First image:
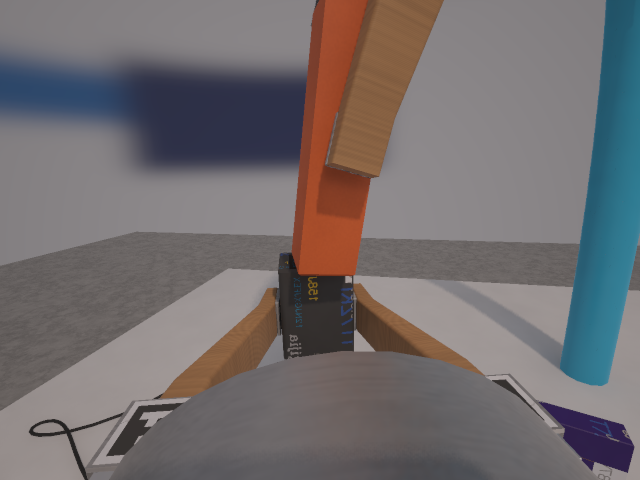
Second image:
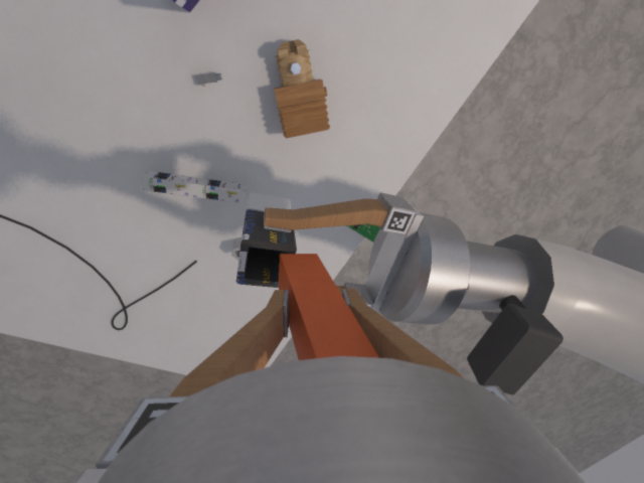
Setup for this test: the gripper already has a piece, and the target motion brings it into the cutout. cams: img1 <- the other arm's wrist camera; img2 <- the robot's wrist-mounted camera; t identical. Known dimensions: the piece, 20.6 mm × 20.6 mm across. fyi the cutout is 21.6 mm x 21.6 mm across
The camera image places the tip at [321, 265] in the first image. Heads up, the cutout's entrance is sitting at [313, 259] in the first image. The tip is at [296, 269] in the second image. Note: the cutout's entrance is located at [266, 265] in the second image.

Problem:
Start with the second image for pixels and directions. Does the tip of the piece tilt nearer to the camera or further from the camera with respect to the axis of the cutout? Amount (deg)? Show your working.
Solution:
Tip at [296, 269]
50 mm back along its center line: [320, 325]
If it were straight, that would be at [305, 337]
The difference has a component of 9.0 px nearer to the camera
At about 1.68 px/mm, that's 9.0 / 1.68 = 5.4 mm
Its rear end leans asin(5.4 / 50) = 6° that way, so its tip points further from the camera
Final answer: 6° further

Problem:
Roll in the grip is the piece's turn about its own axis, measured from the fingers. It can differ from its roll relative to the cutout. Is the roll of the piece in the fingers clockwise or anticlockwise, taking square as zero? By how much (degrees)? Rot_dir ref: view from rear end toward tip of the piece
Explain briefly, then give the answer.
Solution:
Across its tip, its midline runs from [280, 269] to [312, 268]
Square in the fingers, that would run from [280, 271] to [312, 267]
So it's rolled about 6° clockwise
Final answer: 6° clockwise

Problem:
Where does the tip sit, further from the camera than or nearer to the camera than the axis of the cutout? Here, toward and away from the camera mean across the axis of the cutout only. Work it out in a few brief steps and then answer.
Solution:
The second image: tip at [296, 269], cutout at [266, 265]
The first image: tip at [321, 265], cutout at [313, 259]
Let g be the gap along the axis, d the offset away from the second image's camera, and s the offset to the right in the second image
s ≈ 17.1 mm
In the second image it looks 2.1 mm out along the axis: 0.57 g + 0.82 d - 0.07 s = 2.1
In the first image it looks -2.2 mm out along the axis: 0.96 g - 0.08 d - 0.28 s = -2.2
Solving: g = 2.9 mm, d = 2.0 mm
Final answer: further

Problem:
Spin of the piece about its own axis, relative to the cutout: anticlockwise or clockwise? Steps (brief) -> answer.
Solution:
Across its tip, its midline runs from [280, 269] to [312, 268]
Matched to the cutout, that would run from [280, 268] to [312, 270]
So it's rolled about 6° anticlockwise
Final answer: anticlockwise

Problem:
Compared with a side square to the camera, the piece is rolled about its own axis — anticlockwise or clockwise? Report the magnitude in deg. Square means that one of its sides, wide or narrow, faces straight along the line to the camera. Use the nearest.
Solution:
24° clockwise

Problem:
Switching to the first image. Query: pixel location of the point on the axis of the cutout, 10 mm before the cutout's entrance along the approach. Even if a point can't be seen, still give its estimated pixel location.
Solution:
[312, 237]

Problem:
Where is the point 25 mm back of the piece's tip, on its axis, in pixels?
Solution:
[328, 201]

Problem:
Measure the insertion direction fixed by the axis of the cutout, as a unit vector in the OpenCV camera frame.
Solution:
[0.03, 0.97, 0.23]

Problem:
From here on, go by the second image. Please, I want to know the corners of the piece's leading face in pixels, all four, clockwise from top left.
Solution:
[281, 255], [314, 254], [311, 282], [279, 284]

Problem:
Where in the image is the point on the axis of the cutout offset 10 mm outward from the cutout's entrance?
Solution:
[265, 276]

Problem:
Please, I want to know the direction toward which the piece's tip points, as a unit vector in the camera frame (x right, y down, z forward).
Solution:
[-0.27, -0.40, 0.88]

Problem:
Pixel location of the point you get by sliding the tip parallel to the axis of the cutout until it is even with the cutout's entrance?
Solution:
[296, 266]

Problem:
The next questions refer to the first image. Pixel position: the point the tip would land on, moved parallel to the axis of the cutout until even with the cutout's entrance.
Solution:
[321, 272]

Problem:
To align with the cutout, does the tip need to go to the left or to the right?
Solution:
left

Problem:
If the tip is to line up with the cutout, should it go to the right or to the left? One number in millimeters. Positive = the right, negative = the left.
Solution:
-3.0
